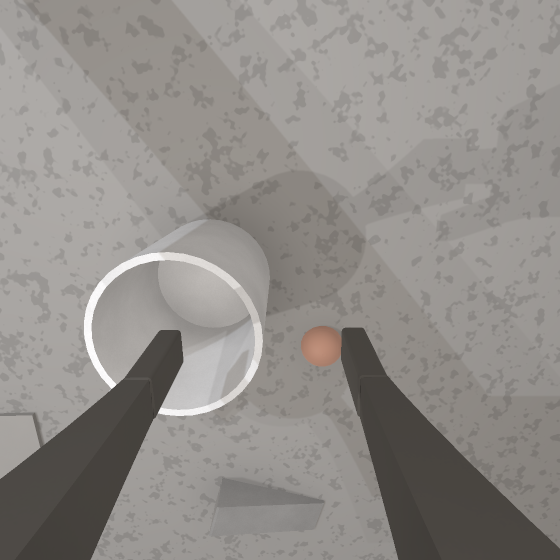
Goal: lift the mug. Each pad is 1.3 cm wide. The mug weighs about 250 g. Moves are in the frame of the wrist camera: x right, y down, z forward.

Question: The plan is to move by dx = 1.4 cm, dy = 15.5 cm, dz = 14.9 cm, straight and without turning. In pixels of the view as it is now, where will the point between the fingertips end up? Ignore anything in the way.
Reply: (287, 507)

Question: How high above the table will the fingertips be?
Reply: 1.8 cm

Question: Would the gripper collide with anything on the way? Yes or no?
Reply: Yes

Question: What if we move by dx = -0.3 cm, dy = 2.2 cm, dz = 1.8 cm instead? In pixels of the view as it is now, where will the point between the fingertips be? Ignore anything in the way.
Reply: (257, 387)

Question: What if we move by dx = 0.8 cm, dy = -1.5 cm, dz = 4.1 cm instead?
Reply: (281, 304)

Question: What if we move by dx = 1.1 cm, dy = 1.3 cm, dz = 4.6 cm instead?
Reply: (285, 356)

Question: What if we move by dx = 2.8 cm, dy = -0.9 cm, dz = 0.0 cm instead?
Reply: (327, 324)
